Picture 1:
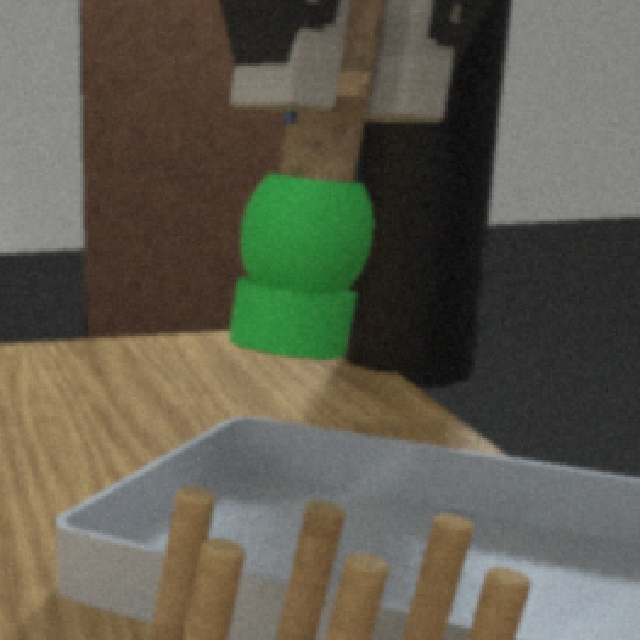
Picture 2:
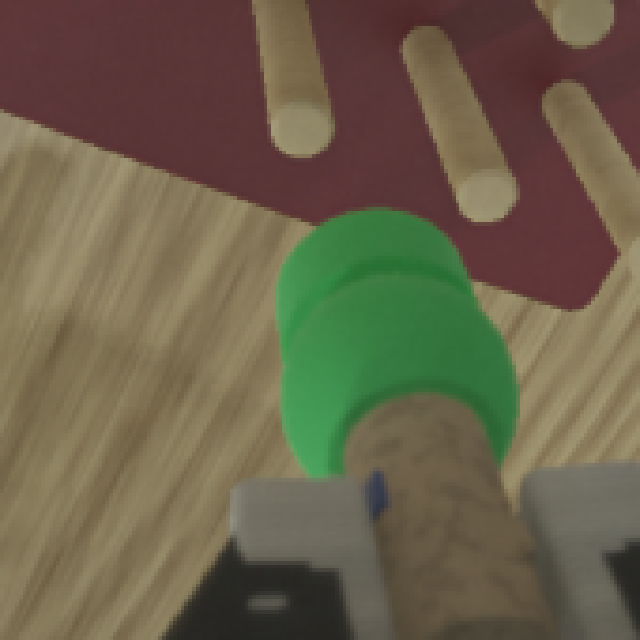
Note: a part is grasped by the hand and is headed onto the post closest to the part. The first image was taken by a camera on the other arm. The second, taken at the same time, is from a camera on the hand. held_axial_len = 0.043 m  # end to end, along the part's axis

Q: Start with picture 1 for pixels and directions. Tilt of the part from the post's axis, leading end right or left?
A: right
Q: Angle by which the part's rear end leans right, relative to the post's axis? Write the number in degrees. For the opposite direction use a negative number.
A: -2
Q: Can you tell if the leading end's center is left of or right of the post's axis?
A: right
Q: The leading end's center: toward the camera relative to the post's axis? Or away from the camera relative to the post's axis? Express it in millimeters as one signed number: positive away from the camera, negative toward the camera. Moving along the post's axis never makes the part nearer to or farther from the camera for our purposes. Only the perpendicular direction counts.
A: 1.4
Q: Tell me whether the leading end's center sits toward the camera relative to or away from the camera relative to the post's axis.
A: away
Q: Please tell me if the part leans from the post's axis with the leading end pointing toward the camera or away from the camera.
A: toward
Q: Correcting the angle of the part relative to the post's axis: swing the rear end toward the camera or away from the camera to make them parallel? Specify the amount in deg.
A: toward, 4 degrees
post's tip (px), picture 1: (224, 545)
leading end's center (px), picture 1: (285, 348)
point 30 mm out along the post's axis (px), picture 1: (267, 333)
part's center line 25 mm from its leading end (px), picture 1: (320, 151)
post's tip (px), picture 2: (303, 130)
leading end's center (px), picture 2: (370, 294)
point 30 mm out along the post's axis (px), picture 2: (334, 302)
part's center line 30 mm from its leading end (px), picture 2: (437, 531)
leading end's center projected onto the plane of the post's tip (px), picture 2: (334, 135)
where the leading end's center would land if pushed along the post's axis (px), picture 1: (244, 545)
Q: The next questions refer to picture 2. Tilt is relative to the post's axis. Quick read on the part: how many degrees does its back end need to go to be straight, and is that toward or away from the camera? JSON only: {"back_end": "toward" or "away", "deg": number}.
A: {"back_end": "away", "deg": 4}
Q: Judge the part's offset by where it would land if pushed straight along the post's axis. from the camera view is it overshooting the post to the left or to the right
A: to the right
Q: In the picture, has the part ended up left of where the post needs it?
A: No
